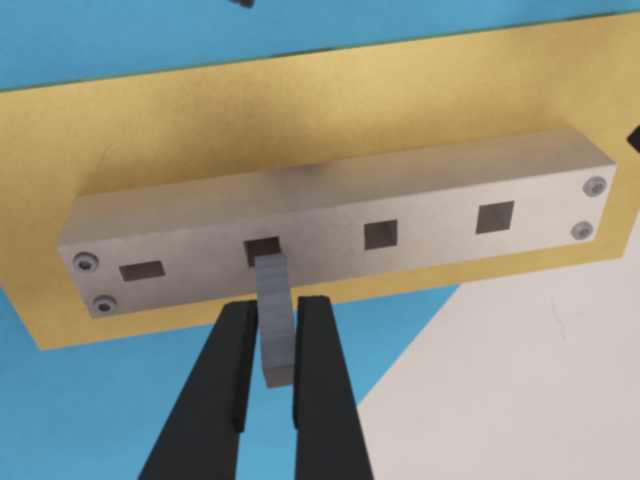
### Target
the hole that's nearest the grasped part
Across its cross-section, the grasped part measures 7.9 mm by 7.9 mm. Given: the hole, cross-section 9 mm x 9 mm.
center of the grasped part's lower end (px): (271, 264)
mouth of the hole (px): (263, 252)
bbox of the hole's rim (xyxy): [243, 236, 282, 268]
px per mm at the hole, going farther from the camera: 2.9
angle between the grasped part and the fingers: 11°
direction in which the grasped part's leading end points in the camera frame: [-0.13, -0.69, 0.71]
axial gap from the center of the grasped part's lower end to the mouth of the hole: 2.0 mm
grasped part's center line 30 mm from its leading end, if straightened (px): (282, 351)
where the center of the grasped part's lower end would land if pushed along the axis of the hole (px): (271, 259)

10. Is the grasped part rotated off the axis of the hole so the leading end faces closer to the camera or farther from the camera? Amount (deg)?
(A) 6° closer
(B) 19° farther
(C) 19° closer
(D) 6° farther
A

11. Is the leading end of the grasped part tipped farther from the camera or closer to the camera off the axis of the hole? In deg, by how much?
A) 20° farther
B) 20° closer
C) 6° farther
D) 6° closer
D

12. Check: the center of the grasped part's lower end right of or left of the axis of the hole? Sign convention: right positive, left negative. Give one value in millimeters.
+1.8

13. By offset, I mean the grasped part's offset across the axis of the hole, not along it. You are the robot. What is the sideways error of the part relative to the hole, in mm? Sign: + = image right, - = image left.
+1.8 mm

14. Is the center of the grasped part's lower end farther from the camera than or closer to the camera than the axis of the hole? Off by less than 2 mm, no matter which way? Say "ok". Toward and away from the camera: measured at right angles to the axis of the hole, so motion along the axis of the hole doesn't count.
farther

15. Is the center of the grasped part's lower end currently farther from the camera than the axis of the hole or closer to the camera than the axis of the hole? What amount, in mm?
farther, 2.5 mm

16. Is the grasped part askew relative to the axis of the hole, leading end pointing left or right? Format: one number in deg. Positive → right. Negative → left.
+1
